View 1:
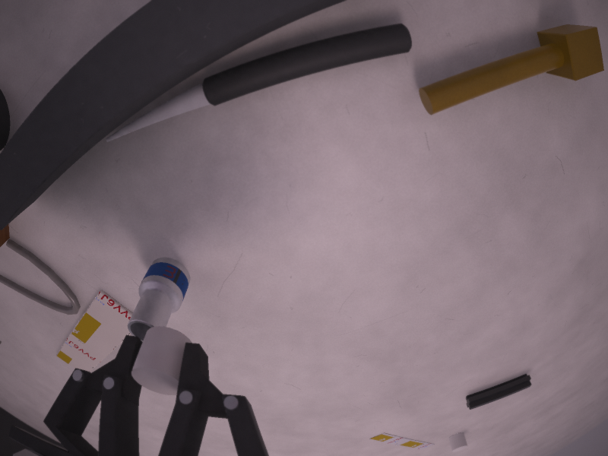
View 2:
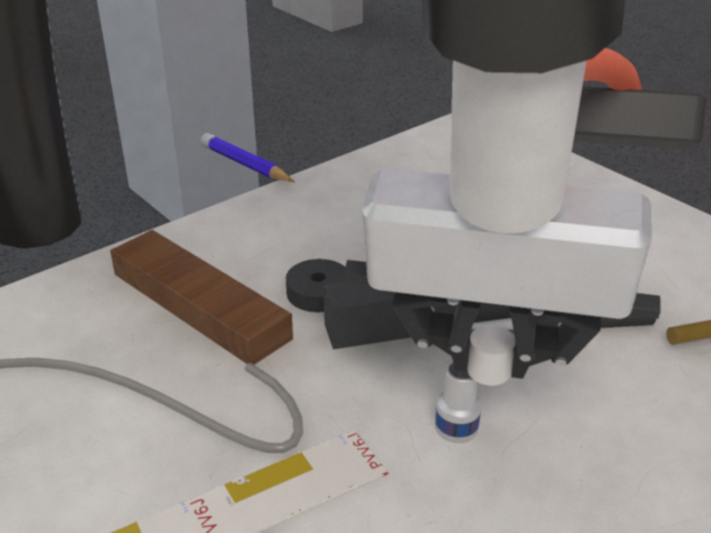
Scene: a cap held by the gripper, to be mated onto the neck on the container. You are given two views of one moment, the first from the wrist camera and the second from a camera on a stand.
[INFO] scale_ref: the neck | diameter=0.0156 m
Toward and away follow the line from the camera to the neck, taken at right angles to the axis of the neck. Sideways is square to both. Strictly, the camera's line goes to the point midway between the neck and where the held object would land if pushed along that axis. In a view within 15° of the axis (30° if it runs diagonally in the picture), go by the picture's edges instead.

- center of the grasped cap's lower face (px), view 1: (169, 341)
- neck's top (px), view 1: (144, 332)
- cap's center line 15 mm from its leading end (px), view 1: (159, 373)
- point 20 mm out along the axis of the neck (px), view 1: (128, 372)
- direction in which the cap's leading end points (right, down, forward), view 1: [-0.02, -0.55, 0.84]
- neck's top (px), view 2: (462, 369)
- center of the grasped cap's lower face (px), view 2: (489, 370)
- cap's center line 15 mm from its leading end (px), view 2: (492, 346)
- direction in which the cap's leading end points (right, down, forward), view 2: [0.01, 0.80, 0.59]
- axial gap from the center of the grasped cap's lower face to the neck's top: 2.5 mm
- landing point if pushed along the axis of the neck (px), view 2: (488, 374)
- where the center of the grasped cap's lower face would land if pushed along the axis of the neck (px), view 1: (171, 336)

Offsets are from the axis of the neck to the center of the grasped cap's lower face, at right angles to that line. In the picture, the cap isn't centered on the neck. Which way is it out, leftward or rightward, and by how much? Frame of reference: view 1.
Rightward, 11.1 mm

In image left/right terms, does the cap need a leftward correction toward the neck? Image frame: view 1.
Yes

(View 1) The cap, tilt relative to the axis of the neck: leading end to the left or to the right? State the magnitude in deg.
left, 0.6°
